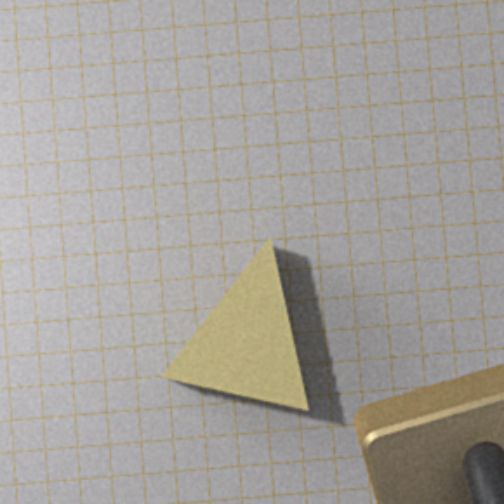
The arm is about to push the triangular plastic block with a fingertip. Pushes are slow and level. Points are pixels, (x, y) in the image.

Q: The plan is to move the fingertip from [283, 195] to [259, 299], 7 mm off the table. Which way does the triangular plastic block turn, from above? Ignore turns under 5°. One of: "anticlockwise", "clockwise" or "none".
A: none

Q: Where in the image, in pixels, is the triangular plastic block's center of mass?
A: [248, 343]
